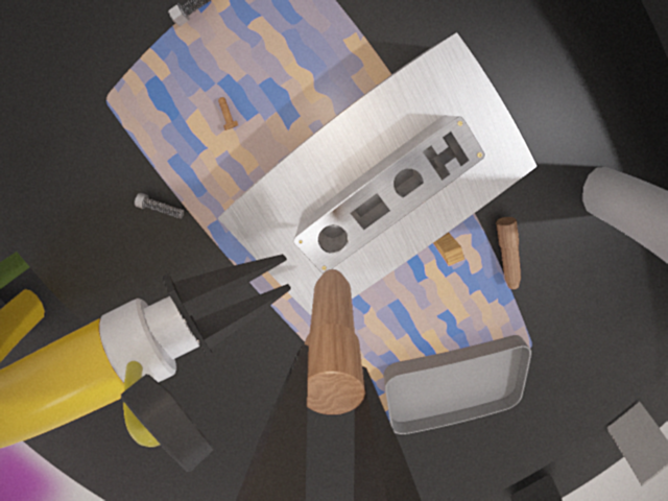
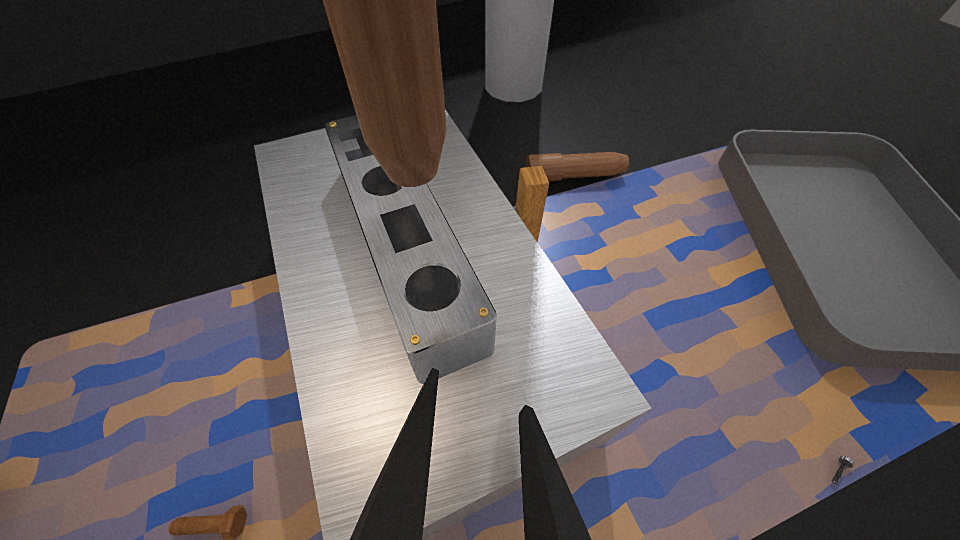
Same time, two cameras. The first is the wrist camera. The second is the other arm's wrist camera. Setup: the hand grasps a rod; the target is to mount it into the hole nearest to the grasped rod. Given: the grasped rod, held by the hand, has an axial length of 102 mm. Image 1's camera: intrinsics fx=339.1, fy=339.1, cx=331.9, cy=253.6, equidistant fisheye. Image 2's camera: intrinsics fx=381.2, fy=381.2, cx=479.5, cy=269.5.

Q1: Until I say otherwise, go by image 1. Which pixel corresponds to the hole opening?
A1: (333, 239)

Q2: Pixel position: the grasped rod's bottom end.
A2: (332, 279)

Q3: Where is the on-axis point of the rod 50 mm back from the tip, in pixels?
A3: (332, 323)

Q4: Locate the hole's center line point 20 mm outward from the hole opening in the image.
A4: (333, 248)

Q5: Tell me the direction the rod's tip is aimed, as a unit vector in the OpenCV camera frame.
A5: [0.00, -0.41, 0.91]

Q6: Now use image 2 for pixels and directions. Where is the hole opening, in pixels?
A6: (431, 285)

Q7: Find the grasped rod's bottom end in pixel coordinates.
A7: (412, 169)

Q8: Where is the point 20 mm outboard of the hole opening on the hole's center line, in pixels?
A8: (426, 260)

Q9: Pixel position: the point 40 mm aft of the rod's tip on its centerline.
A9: (386, 32)

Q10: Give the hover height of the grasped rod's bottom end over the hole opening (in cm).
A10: 6.9 cm

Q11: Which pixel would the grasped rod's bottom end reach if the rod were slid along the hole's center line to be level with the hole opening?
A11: (434, 287)

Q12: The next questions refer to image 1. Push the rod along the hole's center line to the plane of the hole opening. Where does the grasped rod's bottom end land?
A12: (332, 240)

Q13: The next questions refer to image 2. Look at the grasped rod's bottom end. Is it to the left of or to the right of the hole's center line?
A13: right

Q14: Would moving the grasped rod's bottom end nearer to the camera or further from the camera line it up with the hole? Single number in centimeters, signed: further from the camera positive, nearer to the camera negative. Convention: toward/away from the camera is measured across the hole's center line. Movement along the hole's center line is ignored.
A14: 0.1

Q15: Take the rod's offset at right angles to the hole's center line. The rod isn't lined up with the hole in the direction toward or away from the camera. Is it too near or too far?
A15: Too near
